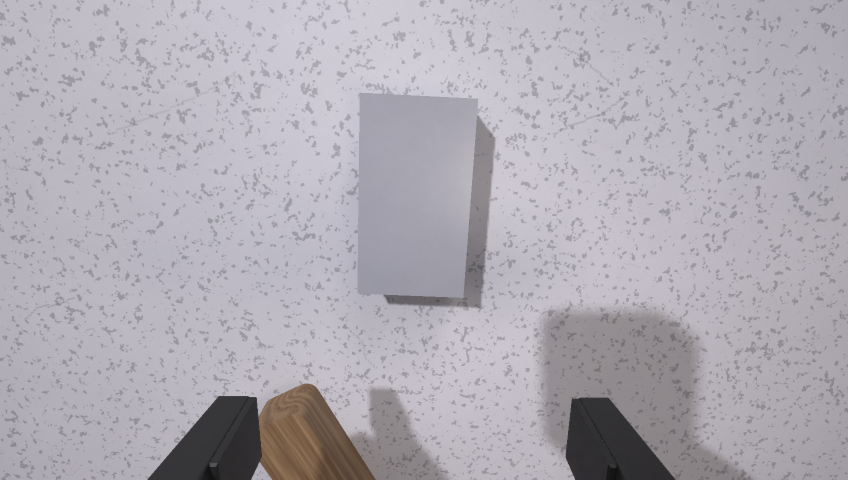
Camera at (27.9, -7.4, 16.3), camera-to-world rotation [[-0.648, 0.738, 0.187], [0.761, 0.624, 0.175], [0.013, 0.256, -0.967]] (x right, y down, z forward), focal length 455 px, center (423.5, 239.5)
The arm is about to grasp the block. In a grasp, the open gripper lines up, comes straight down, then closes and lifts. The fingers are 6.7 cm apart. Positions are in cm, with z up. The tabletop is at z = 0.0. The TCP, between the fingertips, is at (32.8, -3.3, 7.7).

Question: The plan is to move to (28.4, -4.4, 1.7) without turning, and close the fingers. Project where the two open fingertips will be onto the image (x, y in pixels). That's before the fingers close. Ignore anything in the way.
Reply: (374, 192) and (581, 195)

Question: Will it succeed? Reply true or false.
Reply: false

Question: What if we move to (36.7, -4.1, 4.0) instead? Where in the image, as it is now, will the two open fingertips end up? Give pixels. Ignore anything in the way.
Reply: (207, 415) and (424, 416)

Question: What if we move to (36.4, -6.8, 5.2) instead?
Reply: (106, 381) and (354, 382)

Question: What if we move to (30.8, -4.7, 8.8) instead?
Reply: (240, 349) and (611, 351)

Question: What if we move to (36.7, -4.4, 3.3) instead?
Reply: (208, 396) and (416, 397)
